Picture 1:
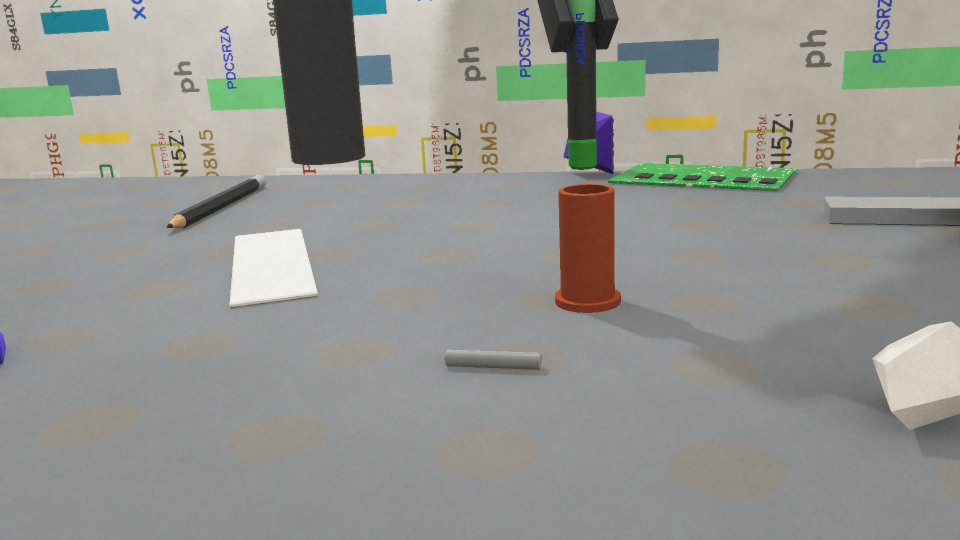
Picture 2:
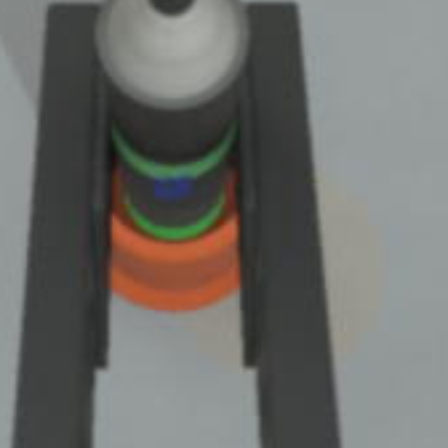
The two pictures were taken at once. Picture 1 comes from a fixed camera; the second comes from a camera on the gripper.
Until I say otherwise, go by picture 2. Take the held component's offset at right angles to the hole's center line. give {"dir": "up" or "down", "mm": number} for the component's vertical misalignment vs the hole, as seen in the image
{"dir": "down", "mm": 3.1}
